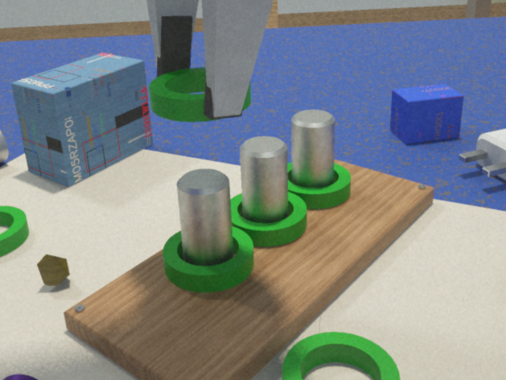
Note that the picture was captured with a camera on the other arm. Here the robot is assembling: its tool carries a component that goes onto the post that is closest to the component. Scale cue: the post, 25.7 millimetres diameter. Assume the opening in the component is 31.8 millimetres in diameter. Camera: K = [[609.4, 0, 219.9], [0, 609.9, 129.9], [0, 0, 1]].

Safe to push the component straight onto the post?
Yes. It's lined up and straight, so guide it straight on.
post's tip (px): [202, 178]
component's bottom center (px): [201, 103]
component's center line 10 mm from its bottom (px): [199, 82]
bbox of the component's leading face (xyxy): [151, 87, 251, 122]
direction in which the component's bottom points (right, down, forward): [0.06, 0.92, 0.39]
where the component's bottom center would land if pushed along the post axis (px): [206, 177]
